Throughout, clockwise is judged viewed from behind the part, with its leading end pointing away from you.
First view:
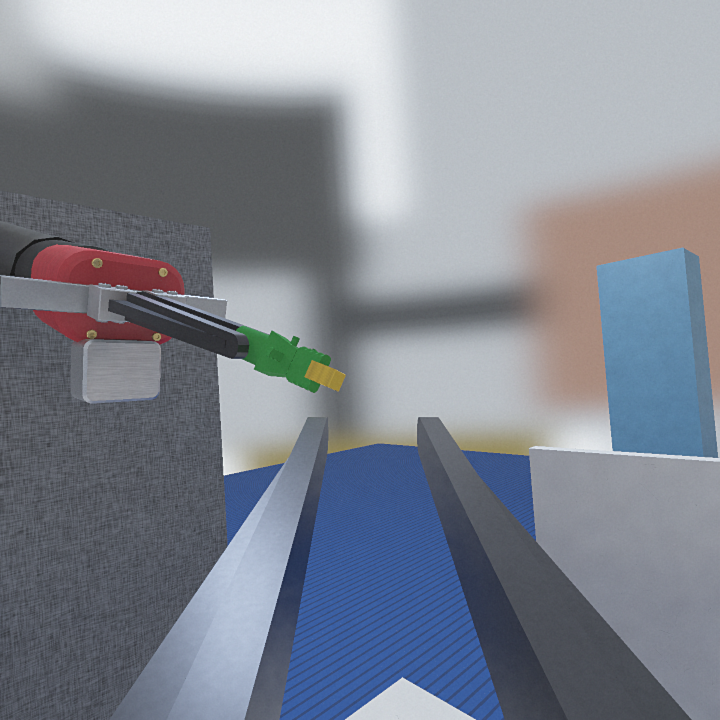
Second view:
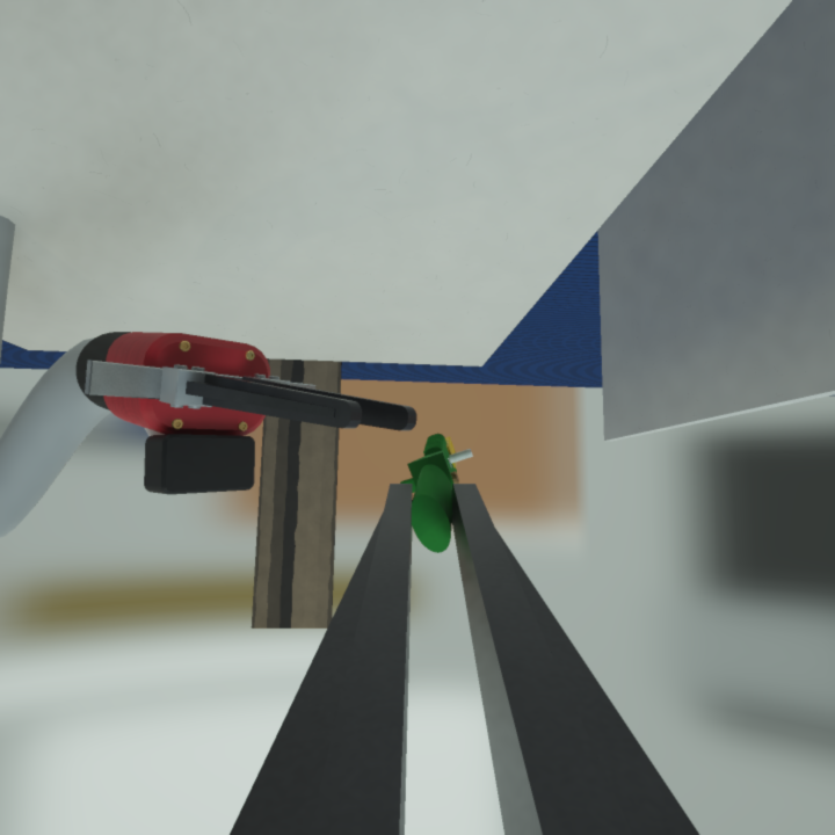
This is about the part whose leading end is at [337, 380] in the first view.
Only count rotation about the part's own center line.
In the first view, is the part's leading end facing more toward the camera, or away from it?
Toward
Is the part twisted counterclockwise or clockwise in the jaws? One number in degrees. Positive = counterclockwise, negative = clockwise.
20
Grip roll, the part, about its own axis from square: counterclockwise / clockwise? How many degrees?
Counterclockwise, 20°
